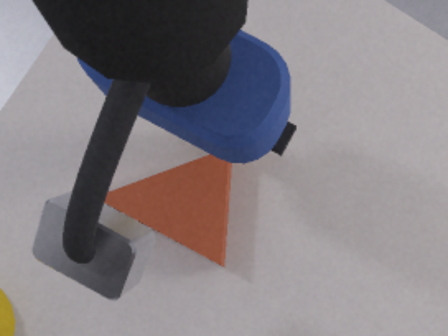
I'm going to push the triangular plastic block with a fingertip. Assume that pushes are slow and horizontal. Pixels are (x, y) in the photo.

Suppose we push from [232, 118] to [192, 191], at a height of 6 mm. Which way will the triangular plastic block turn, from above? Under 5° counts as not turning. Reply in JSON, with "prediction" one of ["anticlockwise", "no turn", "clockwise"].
{"prediction": "clockwise"}
